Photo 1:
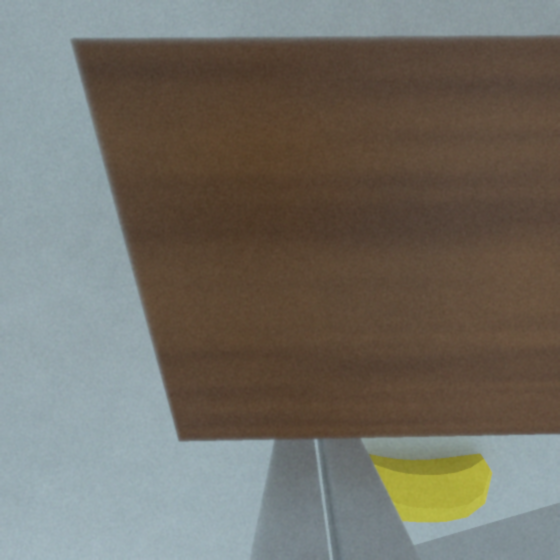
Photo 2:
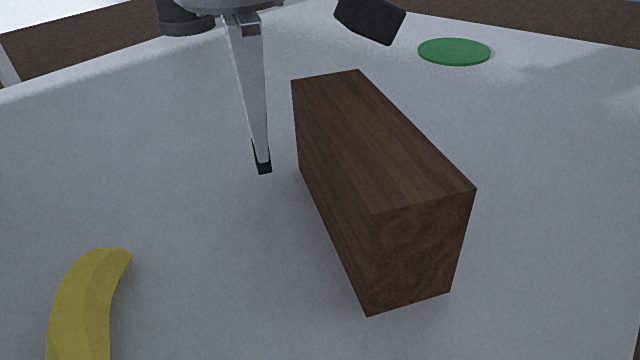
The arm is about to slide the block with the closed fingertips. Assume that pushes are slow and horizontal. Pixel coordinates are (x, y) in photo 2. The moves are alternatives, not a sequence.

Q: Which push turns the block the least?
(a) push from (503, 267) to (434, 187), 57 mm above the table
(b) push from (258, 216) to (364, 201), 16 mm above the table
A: (b)

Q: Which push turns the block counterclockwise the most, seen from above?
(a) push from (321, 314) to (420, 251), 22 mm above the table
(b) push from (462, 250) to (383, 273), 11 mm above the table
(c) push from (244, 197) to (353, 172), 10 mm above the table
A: (a)

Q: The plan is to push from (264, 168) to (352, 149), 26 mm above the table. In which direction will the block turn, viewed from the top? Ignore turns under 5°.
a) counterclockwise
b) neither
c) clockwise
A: c

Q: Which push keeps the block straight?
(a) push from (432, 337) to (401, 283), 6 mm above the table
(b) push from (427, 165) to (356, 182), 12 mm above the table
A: (a)

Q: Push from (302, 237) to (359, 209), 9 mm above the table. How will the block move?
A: It slides along with almost no turn.

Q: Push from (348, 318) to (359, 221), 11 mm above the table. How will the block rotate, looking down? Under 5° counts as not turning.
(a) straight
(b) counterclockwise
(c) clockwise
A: b
